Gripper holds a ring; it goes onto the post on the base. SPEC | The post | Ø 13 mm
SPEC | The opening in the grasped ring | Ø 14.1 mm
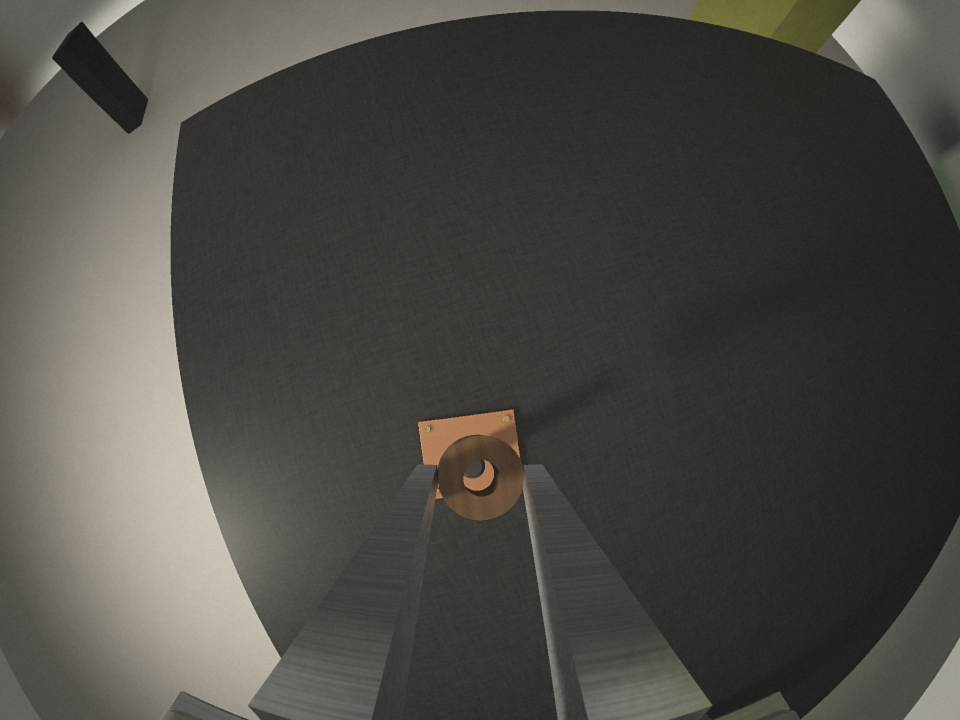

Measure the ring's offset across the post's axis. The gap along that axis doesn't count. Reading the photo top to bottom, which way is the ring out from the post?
Toward the top
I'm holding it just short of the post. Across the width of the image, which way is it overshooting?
To the right.
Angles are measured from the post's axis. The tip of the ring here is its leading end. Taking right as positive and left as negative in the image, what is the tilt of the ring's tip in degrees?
-6°
